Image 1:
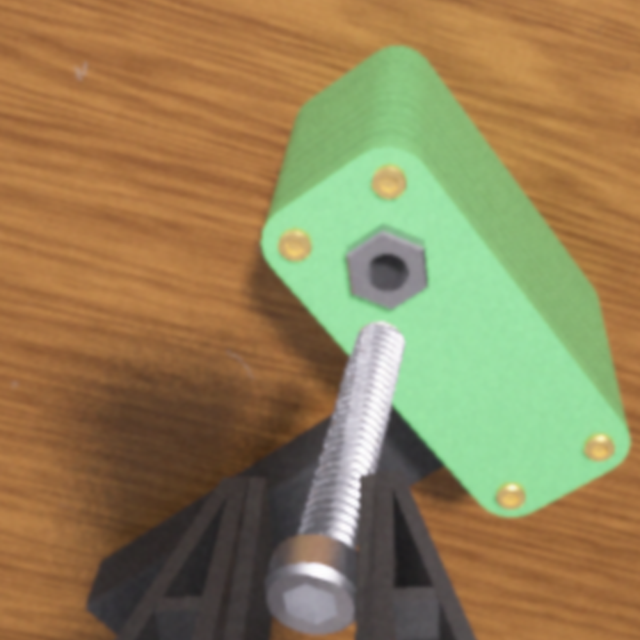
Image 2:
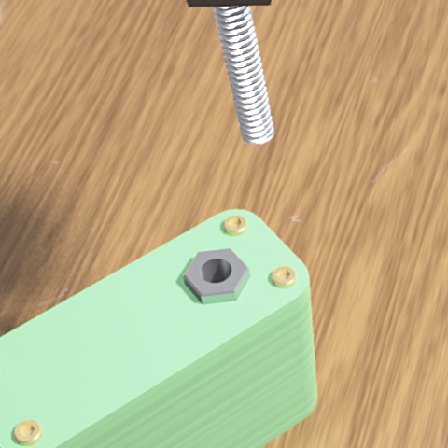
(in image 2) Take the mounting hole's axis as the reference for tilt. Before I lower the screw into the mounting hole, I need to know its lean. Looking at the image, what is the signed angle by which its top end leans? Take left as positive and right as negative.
4°
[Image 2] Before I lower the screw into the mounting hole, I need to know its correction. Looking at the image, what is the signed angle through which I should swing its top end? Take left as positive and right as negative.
-4°
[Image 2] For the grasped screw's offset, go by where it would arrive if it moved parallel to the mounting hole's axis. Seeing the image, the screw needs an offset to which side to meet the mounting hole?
The left
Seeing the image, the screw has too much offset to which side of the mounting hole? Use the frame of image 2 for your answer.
The right
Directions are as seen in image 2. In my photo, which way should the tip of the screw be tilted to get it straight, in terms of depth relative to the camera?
Away from the camera
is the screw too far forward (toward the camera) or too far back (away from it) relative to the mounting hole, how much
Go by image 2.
too far forward, 2 mm
